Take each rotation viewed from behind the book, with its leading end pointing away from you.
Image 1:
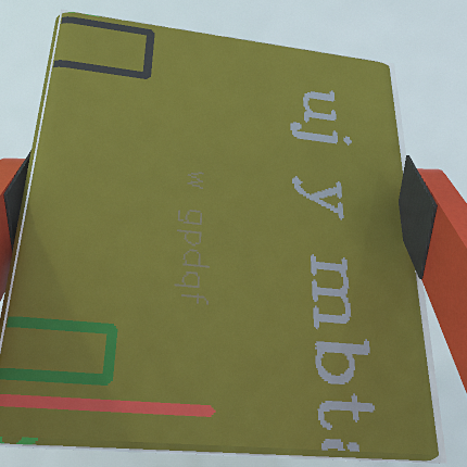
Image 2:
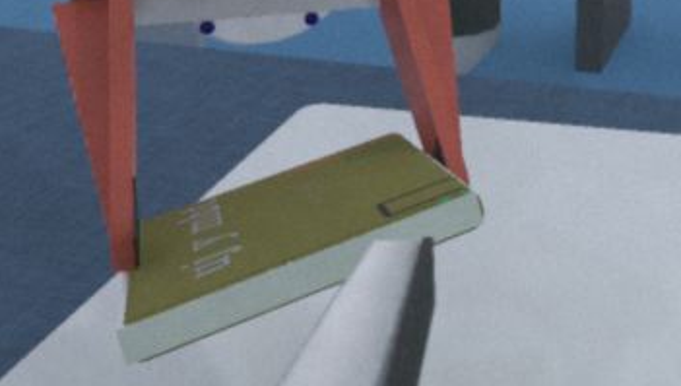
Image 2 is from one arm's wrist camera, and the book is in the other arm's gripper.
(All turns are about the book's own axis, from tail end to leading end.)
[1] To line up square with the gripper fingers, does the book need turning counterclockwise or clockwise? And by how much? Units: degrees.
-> Counterclockwise, 13°
